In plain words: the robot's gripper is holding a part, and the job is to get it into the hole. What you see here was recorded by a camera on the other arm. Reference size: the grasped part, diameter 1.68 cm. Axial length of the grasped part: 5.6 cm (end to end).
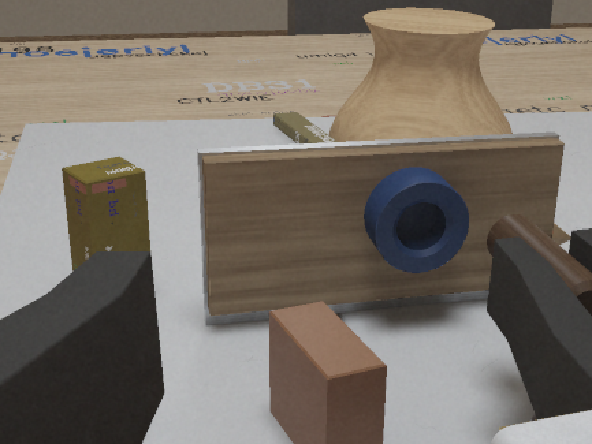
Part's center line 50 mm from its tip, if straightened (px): (577, 305)
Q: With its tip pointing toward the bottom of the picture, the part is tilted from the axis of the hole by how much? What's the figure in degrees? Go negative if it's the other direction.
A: 1
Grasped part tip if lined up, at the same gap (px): (457, 269)
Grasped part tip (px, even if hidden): (508, 236)
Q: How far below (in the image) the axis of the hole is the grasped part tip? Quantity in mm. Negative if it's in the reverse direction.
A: -9.7
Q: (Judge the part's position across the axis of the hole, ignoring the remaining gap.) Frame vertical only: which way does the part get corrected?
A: Toward the bottom
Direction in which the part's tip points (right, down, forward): [-0.28, -0.42, 0.87]
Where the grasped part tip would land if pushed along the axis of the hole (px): (470, 198)
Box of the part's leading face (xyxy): [490, 217, 526, 254]
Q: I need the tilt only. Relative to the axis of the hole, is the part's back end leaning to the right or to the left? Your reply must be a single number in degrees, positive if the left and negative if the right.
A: 0
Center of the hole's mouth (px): (423, 228)
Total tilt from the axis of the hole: 1°
